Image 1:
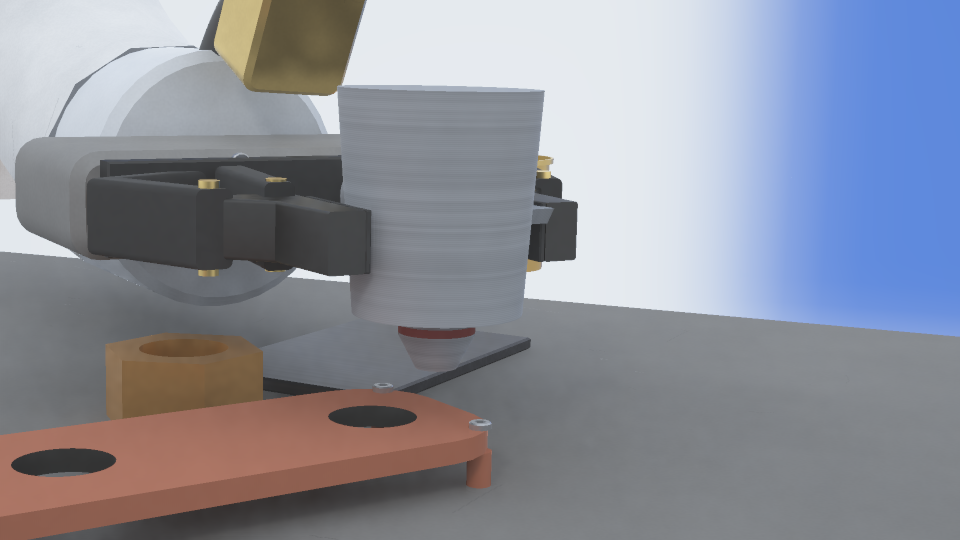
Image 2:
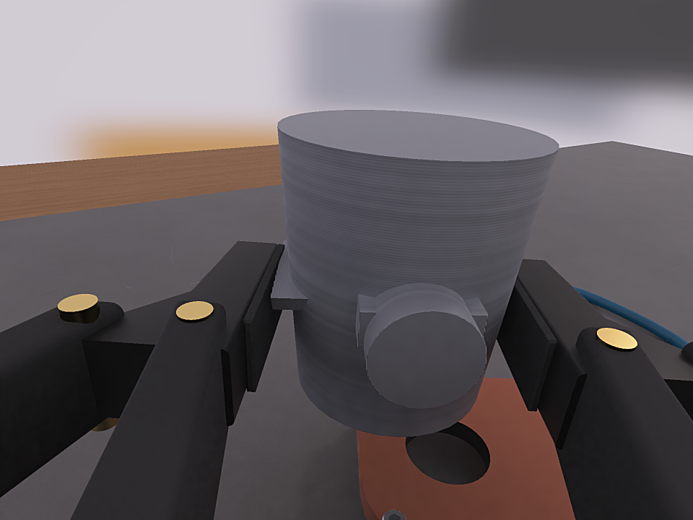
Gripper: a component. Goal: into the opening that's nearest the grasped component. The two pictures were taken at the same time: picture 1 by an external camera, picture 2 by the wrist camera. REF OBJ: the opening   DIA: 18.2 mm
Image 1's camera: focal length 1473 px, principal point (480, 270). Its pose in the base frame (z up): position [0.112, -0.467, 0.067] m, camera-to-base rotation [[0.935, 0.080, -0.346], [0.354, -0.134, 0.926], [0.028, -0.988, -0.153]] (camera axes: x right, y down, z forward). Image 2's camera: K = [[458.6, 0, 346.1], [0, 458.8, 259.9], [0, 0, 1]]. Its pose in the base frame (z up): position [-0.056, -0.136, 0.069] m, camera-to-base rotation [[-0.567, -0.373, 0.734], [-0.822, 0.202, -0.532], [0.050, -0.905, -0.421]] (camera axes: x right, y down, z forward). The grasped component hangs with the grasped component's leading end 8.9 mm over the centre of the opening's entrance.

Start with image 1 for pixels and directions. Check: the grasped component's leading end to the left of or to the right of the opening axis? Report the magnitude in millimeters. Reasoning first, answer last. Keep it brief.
Lower end at (436, 367), opening at (372, 416)
Gap along the axis ≈ 8.9 mm
Pushed straight in, it lands at (435, 408)
Its miss has a component of 62.2 px to the right
Scale that way ≈ 4.81 px/mm
Offset = 62.2 / 4.81 = 12.9 mm
Answer: 12.9 mm right
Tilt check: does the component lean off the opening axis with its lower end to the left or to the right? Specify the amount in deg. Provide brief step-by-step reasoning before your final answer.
Lower end at (436, 367)
50 mm back along its center line: (440, 128)
If it were straight, that would be at (441, 128)
The difference has a component of 1.2 px to the left
At about 4.88 px/mm, that's 1.2 / 4.88 = 0.2 mm
Its back end leans asin(0.2 / 50) = 0° that way
Answer: 0°
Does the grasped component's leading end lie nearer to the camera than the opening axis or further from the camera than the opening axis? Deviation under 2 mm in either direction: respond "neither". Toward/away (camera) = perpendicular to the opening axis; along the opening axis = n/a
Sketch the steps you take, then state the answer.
Image 1: lower end at (436, 367), opening at (372, 416)
Image 2: lower end at (382, 412), opening at (447, 448)
Let g be the gap along the axis, d the offset away from image 1's camera, and s the offset to the right in image 1
s ≈ 12.9 mm
In image 1 it looks 10.4 mm out along the axis: 0.97 g + 0.25 d - 0.01 s = 10.4
In image 2 it looks 3.2 mm out along the axis: 0.71 g - 0.69 d + 0.15 s = 3.2
Solving: g = 9.0 mm, d = 7.4 mm
Answer: Further
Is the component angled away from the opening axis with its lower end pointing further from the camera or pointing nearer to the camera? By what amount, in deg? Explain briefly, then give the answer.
If it were straight, the component would be seen about 77° from end-on
It's seen about 78° from end-on
Its back end leans 78 - 77 = 1° further from the camera, so its lower end points nearer to the camera
Answer: 1° nearer
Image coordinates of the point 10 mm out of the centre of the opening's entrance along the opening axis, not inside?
(373, 368)
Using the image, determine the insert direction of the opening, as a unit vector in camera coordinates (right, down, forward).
[-0.03, 0.99, 0.15]
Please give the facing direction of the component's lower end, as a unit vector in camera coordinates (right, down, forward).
[-0.02, 0.99, 0.15]
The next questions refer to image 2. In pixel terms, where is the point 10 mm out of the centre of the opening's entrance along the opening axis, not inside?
(454, 413)
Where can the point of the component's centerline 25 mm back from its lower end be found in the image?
(393, 310)
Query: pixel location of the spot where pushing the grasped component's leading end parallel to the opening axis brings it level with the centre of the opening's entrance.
(379, 443)
